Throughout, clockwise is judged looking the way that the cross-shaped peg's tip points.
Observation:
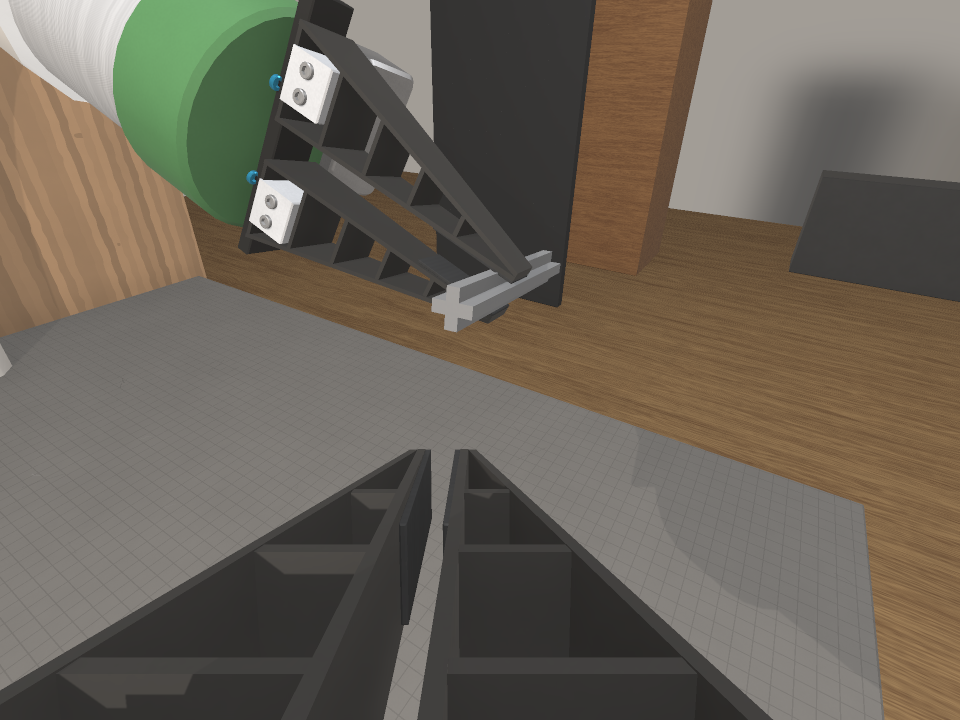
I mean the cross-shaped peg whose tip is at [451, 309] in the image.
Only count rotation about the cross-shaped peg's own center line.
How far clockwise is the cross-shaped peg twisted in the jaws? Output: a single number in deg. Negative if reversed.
24
